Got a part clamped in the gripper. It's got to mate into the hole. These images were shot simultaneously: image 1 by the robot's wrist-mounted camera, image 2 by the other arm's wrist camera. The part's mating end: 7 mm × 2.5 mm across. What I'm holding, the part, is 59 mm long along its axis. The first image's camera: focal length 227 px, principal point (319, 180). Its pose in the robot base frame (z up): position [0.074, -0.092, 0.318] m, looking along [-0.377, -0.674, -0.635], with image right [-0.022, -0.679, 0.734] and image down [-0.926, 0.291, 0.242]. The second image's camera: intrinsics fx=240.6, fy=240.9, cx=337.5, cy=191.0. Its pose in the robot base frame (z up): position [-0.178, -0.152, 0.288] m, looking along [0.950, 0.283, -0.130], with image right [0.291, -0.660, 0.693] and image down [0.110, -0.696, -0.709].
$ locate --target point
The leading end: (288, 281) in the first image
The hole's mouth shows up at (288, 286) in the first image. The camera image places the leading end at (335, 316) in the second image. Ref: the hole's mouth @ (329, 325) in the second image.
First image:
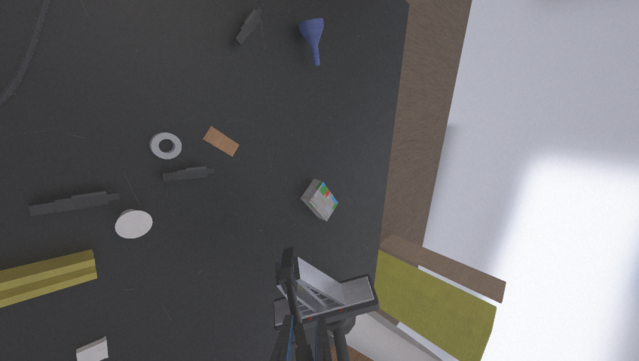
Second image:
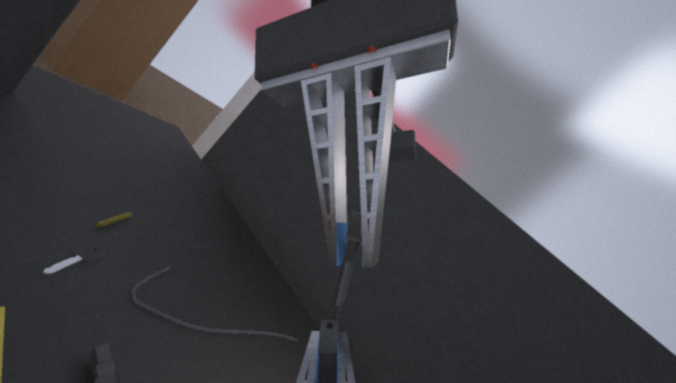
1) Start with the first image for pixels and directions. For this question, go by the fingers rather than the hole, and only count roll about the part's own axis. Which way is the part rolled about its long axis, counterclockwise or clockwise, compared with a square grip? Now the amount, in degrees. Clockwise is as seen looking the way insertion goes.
Hard to tell from this view: somewhere between 15° clockwise and 14° counterclockwise. A closer look or another angle would help.
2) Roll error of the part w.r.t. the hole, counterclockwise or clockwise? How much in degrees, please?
Can't tell exactly from this view: probably between 25° clockwise and 5° counterclockwise. I'd look again from closer, or from another side.
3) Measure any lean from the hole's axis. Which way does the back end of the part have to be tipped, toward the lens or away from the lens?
Toward the lens
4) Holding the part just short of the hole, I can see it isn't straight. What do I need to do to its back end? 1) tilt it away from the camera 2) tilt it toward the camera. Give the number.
2
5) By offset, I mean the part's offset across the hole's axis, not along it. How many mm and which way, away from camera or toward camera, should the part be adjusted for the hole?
6.7 mm away from the camera.
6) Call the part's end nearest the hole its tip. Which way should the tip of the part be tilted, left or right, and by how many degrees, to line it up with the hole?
Right, 14 degrees
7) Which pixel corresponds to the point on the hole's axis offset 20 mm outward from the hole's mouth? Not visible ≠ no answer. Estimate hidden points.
(285, 312)
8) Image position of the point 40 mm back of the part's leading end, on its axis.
(301, 343)
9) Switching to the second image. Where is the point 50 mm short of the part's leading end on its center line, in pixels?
(357, 228)
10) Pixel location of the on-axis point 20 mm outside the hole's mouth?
(330, 285)
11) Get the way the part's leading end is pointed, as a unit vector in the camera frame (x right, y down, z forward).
[-0.23, 0.97, 0.04]
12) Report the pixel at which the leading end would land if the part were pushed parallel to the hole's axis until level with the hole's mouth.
(335, 320)
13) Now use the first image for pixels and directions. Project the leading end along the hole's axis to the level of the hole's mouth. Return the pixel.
(288, 278)
